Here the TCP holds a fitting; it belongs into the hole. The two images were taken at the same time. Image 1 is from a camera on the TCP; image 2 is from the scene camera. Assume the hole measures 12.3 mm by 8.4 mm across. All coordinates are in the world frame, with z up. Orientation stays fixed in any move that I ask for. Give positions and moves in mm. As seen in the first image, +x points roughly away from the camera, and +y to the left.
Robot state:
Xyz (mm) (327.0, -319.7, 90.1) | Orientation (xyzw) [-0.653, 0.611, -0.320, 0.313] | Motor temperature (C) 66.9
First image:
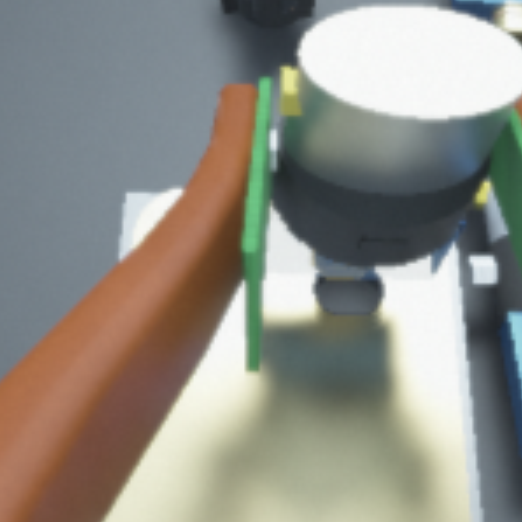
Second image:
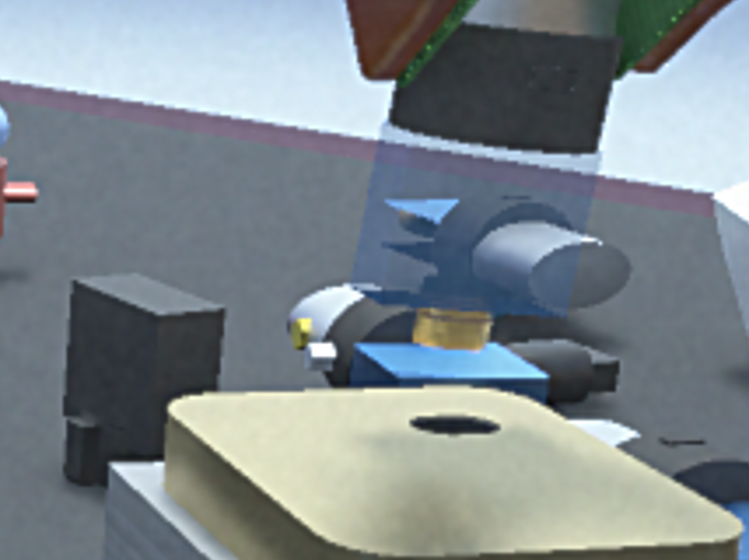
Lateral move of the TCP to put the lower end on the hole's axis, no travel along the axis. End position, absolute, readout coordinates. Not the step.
(326.2, -322.0, 90.1)
